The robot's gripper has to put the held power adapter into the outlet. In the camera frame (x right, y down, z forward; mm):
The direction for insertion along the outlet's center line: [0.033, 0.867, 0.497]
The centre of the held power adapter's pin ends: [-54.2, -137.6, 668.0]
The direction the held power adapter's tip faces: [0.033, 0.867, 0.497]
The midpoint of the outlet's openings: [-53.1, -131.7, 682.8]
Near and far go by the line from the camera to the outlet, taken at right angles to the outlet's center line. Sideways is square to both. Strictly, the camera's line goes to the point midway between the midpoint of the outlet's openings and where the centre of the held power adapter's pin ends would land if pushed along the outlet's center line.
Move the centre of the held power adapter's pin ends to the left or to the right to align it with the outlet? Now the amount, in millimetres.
Right, 2 mm
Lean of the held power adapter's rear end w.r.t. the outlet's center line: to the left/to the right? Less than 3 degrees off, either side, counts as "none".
none
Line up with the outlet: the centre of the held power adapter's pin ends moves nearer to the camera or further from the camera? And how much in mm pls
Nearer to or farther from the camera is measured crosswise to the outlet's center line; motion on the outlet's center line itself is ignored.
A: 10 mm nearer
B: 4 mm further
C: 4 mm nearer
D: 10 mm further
D
